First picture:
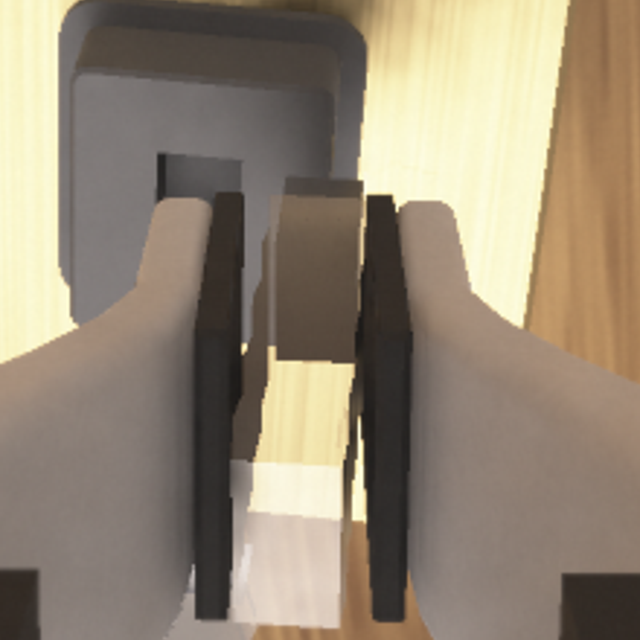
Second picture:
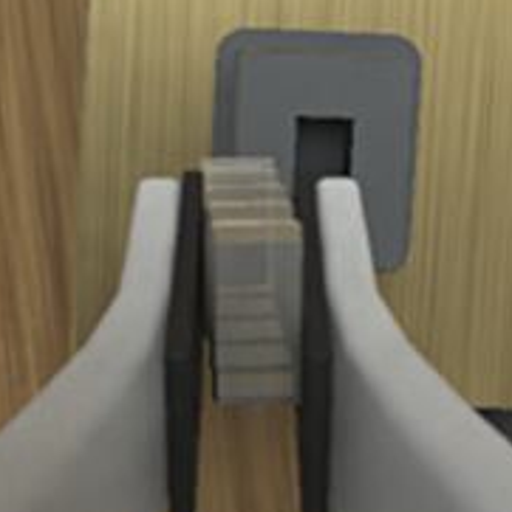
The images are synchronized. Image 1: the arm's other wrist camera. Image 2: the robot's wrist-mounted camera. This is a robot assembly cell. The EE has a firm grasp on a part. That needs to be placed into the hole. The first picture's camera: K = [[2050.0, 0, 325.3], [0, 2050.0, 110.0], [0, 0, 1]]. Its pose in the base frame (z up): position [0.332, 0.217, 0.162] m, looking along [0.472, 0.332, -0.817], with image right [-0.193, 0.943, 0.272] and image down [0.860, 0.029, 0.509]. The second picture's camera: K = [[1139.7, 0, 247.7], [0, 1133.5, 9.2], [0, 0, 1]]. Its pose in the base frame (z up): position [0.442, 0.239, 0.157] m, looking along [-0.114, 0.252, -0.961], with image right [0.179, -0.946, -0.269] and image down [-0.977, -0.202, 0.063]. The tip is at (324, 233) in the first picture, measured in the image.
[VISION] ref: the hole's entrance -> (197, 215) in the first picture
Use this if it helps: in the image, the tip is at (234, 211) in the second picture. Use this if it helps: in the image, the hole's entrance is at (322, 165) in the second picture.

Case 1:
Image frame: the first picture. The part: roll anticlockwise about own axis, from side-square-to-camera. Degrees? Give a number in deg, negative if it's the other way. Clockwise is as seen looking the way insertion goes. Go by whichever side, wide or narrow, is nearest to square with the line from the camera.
5
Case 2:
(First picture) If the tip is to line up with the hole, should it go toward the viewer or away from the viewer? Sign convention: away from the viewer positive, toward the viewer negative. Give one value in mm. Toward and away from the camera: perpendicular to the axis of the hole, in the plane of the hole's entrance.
4.6
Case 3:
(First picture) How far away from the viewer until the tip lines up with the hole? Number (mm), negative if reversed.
4.6
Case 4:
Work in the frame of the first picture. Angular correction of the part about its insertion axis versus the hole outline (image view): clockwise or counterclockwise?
clockwise
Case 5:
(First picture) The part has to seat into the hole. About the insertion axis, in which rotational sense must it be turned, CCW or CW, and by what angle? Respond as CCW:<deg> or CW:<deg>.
CW:3
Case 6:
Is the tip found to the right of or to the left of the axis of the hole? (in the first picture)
right
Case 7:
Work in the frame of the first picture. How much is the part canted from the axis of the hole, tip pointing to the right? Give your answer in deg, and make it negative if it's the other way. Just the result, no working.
0
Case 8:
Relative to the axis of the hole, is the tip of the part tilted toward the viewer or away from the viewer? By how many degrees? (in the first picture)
0°
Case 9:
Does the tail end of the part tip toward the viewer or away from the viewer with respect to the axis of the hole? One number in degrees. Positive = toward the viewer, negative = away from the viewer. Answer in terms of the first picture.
0
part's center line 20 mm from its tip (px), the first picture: (303, 410)
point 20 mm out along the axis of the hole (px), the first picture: (161, 381)
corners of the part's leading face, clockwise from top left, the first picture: (288, 176), (362, 179), (359, 288), (287, 284)
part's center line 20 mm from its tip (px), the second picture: (247, 271)
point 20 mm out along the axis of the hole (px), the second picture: (352, 213)
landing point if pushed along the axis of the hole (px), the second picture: (230, 196)
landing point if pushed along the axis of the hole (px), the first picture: (330, 186)
